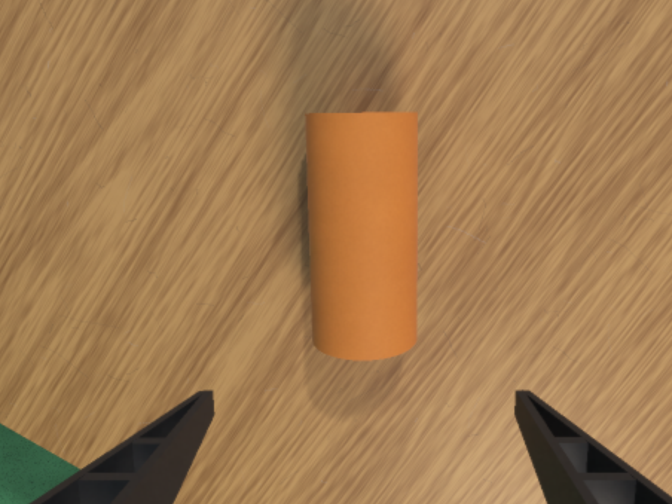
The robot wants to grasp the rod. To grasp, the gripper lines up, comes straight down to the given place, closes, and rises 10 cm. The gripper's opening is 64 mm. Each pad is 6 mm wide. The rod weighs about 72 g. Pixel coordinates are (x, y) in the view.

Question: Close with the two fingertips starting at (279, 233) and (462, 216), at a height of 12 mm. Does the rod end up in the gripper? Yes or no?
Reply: Yes
